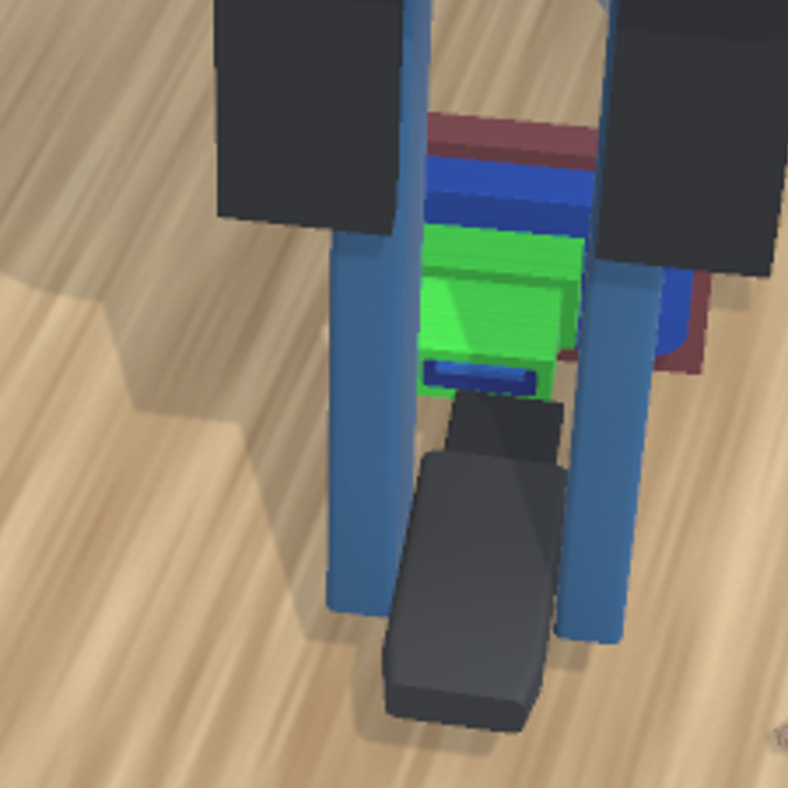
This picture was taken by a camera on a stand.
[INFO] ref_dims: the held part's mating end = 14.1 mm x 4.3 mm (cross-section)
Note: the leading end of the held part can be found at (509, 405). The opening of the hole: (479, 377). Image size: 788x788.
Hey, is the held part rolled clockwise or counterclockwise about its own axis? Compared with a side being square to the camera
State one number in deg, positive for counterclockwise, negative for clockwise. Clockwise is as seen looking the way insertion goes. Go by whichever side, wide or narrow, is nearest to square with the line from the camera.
4
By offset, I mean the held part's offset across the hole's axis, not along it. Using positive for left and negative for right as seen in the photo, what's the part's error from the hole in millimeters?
-4.4 mm
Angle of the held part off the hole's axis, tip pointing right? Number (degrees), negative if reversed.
1
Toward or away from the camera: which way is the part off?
Away from the camera
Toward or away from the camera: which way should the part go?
Toward the camera
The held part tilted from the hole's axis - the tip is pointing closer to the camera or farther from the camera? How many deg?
0 degrees
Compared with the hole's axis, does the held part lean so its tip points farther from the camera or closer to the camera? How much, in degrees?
0 degrees
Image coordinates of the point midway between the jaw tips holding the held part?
(481, 568)
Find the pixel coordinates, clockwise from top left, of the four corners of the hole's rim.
(421, 358), (537, 370), (536, 397), (421, 385)
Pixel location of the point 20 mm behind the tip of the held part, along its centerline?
(487, 524)
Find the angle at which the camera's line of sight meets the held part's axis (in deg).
48
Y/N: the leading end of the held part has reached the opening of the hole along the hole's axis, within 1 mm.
No
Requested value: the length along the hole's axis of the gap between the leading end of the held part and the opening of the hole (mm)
2.9
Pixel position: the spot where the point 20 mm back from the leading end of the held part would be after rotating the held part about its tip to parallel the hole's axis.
(491, 524)
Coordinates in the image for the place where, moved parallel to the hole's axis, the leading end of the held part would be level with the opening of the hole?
(511, 389)
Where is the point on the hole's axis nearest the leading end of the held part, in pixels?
(476, 394)
